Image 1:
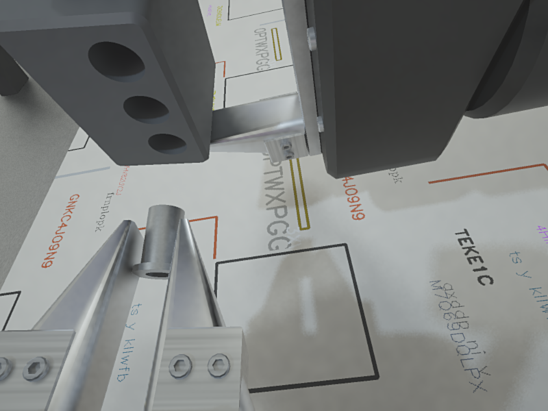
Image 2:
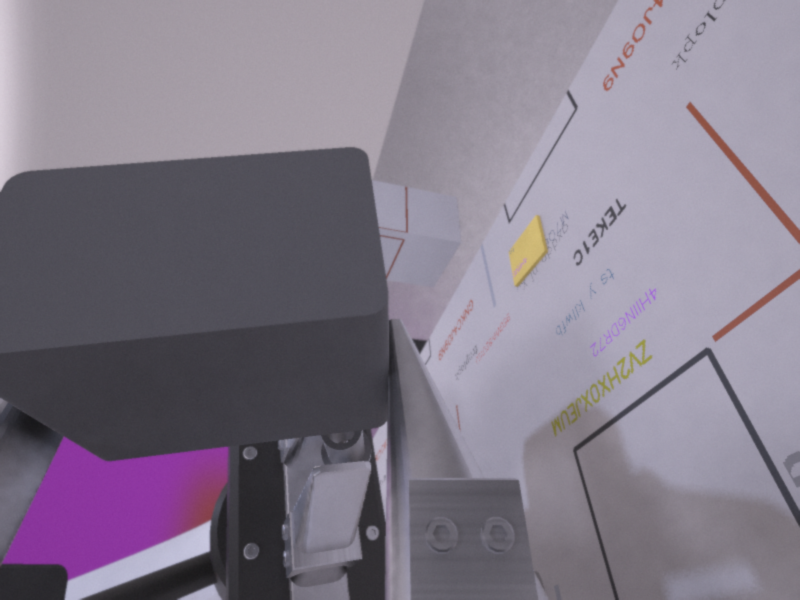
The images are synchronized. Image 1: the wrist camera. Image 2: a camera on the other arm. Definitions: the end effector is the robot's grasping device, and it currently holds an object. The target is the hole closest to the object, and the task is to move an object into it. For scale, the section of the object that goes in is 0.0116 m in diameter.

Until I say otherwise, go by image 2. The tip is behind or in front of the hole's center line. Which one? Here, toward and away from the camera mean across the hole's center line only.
in front

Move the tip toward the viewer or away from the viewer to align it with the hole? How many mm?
away, 2.1 mm

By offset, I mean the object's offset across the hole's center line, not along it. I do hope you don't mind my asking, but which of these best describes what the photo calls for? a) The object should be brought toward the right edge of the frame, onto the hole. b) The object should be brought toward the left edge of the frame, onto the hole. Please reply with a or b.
b

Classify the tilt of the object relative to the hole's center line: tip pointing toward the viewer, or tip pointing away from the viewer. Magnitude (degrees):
0 deg

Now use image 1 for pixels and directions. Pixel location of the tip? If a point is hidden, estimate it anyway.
[167, 211]

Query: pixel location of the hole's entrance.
[167, 144]

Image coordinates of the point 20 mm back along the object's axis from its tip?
[159, 272]

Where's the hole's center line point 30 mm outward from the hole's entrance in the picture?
[157, 224]

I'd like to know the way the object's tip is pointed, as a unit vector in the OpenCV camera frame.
[-0.02, -0.91, 0.41]

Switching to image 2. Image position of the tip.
[341, 429]

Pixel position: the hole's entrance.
[322, 388]

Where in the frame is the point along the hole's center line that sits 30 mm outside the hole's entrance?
[334, 431]

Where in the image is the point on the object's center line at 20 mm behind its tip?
[346, 451]

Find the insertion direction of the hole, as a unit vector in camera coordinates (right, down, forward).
[0.01, -0.58, -0.82]

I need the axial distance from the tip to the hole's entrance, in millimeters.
24.6 mm

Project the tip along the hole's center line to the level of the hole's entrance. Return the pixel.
[332, 394]

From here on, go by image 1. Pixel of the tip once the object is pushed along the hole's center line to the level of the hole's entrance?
[174, 148]
